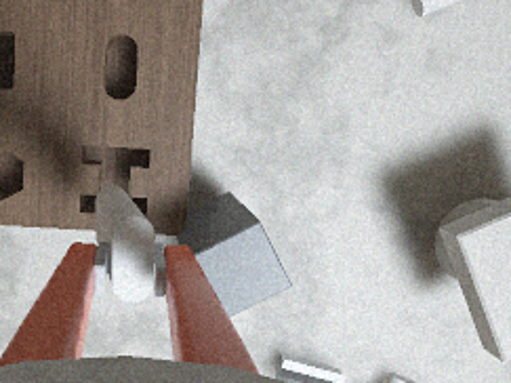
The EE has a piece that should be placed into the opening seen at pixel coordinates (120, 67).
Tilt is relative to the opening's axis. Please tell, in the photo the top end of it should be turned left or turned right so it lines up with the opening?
left
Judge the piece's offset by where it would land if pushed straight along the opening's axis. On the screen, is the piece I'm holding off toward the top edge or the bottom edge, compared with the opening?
bottom
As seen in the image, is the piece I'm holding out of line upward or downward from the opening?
downward
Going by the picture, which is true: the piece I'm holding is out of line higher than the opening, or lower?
lower
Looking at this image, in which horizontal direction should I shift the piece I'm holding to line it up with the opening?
To the right.
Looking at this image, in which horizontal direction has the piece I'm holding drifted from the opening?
To the left.
